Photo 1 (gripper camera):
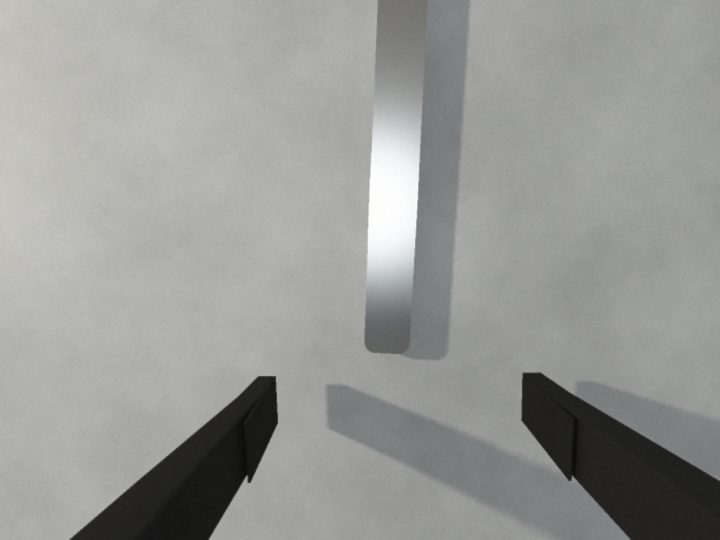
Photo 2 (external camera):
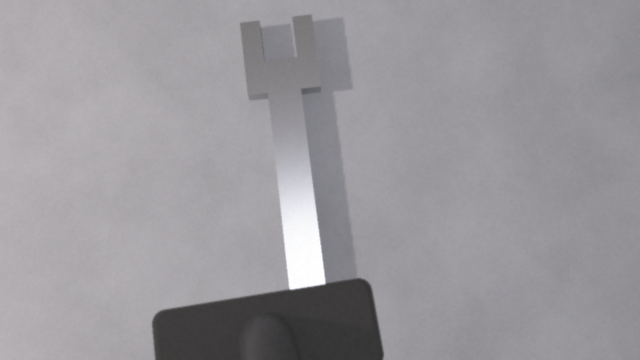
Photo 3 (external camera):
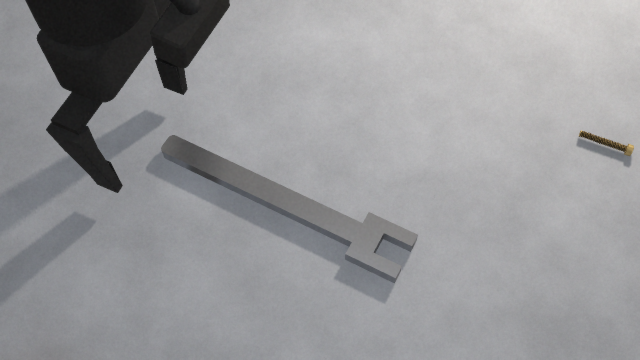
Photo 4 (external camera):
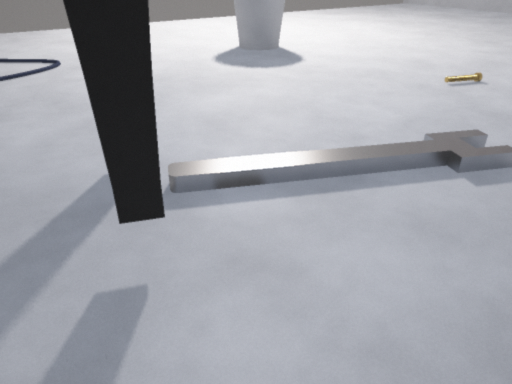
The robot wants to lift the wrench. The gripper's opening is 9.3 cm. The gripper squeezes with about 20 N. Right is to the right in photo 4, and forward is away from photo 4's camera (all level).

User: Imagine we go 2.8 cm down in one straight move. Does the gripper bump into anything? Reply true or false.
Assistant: true
